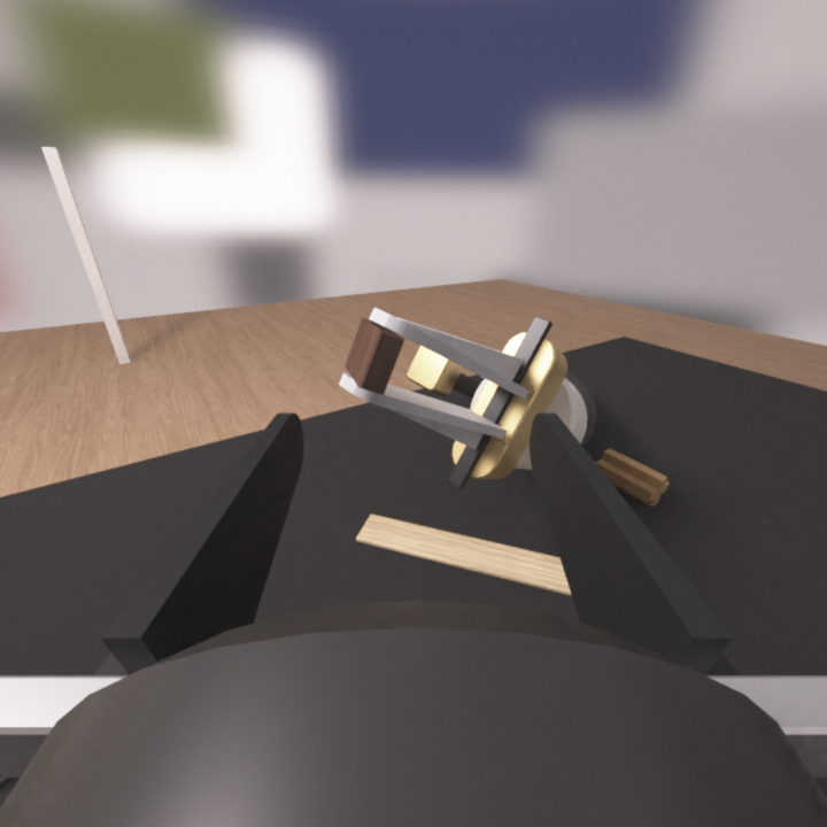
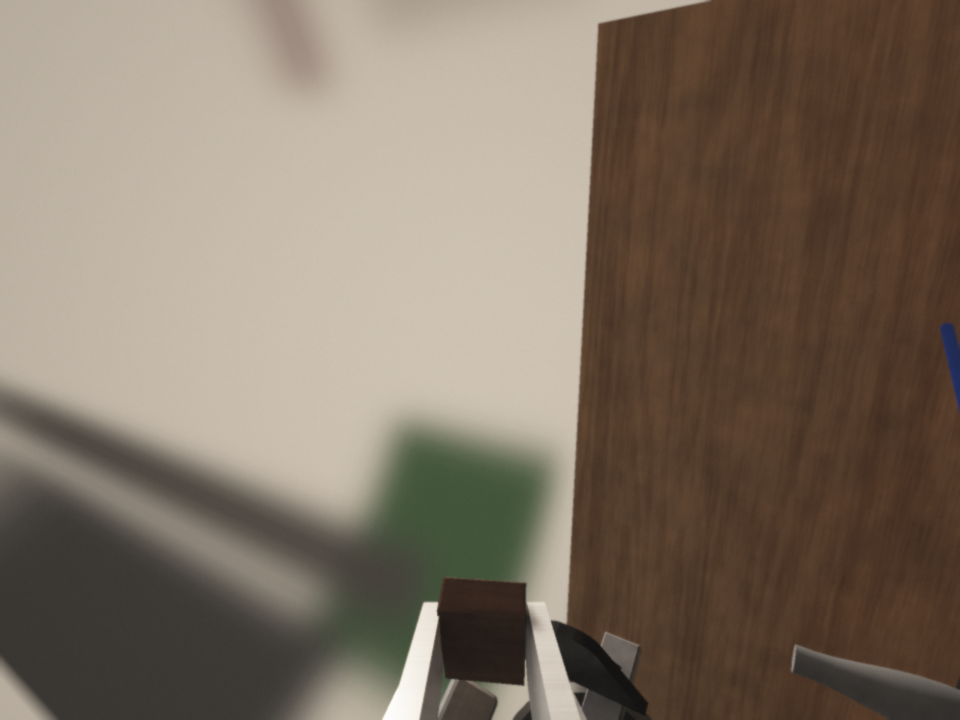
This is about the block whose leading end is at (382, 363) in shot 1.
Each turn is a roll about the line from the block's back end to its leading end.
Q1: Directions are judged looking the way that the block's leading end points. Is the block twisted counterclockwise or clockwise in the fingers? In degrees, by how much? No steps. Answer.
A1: clockwise, 5.9 deg
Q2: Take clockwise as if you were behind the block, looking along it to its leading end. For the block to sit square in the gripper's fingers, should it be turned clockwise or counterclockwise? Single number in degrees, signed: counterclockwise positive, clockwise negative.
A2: 5.9
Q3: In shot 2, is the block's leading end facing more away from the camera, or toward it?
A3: away
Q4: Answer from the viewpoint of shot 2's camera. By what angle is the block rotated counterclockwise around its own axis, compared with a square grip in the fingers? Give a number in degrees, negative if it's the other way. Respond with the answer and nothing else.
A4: -5.9
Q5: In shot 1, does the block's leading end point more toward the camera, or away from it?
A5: toward
